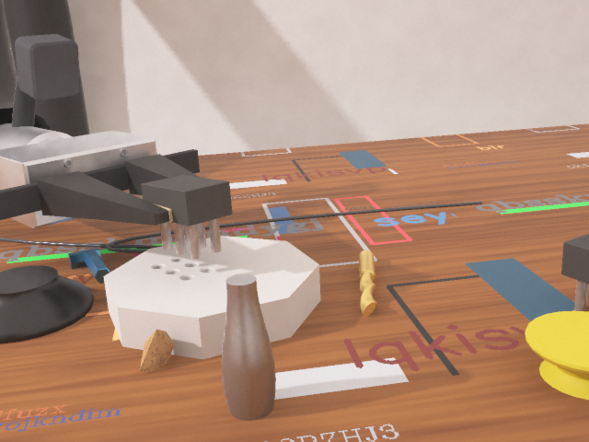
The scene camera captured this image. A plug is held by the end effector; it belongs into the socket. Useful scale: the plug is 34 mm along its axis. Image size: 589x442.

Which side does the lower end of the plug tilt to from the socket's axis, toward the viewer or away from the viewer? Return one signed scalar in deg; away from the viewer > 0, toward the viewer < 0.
-3

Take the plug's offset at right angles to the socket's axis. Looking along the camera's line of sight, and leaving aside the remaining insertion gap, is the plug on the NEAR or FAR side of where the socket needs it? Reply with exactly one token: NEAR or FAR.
NEAR

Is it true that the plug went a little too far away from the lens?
No

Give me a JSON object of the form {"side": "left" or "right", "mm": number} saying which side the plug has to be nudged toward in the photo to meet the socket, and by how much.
{"side": "left", "mm": 5.6}

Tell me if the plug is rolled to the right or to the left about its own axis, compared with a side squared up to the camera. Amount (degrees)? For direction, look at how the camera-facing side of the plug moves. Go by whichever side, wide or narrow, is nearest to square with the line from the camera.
right, 34°

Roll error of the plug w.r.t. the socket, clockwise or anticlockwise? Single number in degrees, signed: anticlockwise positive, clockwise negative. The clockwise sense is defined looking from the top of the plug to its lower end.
-2
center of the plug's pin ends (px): (191, 250)
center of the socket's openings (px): (182, 268)
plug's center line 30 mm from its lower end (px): (185, 189)
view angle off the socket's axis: 69°
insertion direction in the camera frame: [0.05, 0.95, 0.29]
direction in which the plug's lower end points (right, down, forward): [0.07, 0.97, 0.24]
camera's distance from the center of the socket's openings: 33.6 cm
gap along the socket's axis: 11.5 mm
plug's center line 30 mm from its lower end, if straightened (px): (185, 190)
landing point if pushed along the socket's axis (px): (194, 272)
